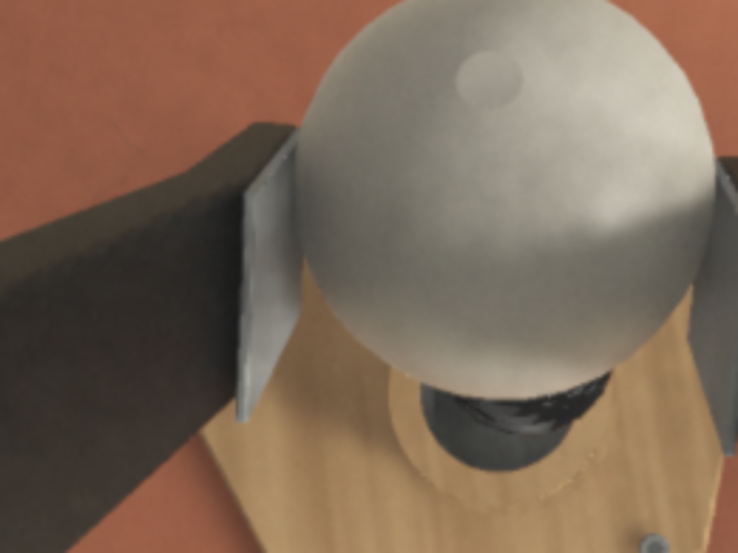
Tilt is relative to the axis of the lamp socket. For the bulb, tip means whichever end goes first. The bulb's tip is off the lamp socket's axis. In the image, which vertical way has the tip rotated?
Down
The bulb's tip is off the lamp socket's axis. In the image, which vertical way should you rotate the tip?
Up
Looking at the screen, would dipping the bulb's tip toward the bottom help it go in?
No
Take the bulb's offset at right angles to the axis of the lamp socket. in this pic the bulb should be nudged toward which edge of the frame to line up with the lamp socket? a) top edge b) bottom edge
b
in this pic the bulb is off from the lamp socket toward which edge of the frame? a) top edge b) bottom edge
a
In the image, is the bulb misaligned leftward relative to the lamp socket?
No
